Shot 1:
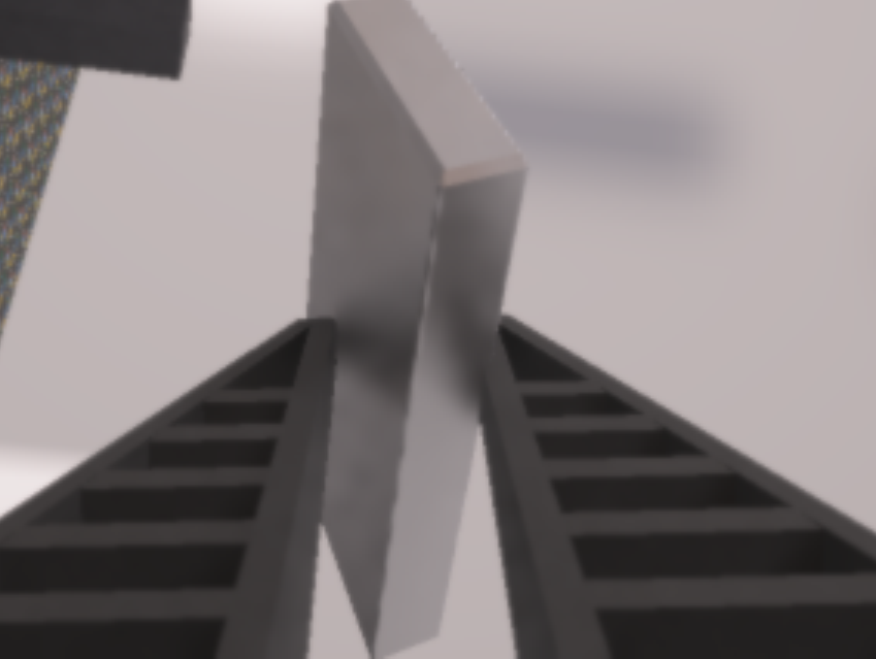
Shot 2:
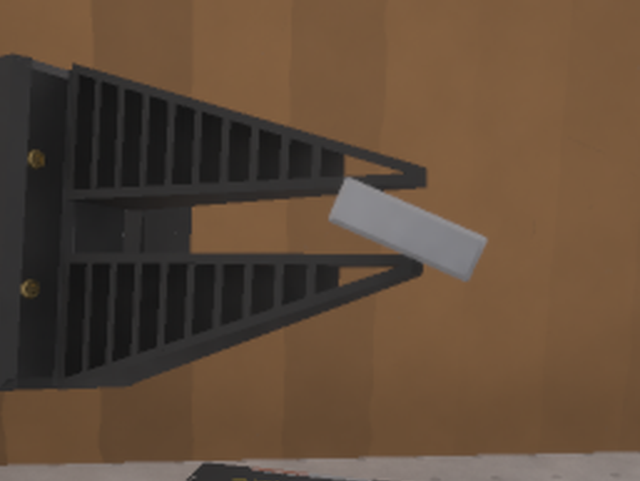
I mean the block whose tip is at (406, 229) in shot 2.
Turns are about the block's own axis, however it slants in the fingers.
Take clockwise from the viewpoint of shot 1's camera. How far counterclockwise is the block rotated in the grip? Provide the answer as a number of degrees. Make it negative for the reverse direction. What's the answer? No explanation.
22

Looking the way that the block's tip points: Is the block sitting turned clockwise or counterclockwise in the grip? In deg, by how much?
Counterclockwise, 22°

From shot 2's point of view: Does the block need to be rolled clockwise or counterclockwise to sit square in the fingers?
Counterclockwise

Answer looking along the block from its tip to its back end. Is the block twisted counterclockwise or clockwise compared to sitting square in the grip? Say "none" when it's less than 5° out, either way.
Clockwise
